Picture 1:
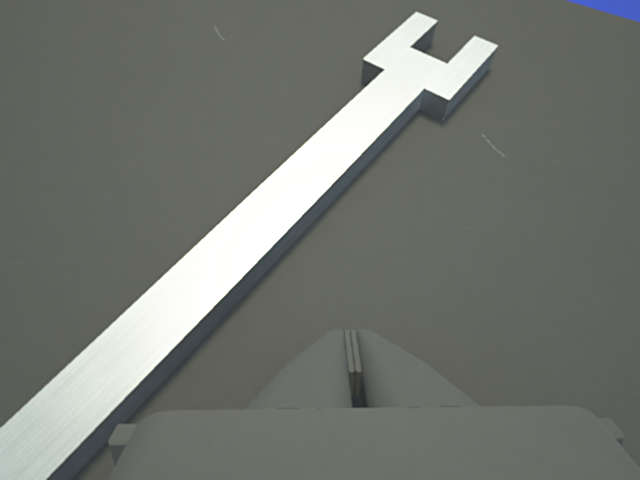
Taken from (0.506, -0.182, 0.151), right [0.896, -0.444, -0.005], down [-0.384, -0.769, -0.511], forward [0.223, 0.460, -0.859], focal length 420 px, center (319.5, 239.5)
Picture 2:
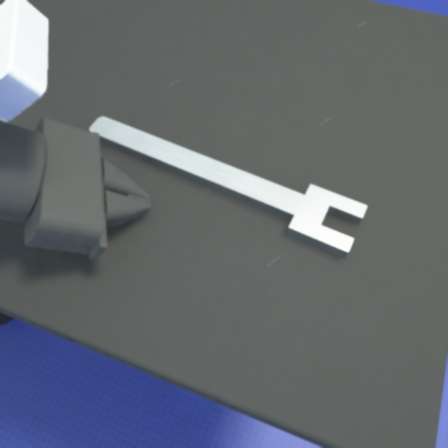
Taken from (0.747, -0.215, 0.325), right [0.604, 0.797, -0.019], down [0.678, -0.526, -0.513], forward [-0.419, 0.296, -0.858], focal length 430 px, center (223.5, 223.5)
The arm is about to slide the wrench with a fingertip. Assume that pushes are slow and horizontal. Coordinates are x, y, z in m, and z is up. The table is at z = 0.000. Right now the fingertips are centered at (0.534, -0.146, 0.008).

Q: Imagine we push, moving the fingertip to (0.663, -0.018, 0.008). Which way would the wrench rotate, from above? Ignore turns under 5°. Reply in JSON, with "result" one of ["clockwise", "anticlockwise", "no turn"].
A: {"result": "anticlockwise"}

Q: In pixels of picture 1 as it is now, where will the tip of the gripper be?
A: (444, 36)

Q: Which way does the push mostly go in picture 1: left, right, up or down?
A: up

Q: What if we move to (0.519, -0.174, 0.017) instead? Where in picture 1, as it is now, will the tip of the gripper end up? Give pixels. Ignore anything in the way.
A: (352, 438)

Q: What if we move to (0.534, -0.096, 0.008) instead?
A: (290, 231)

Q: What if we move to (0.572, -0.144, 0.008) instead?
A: (437, 289)
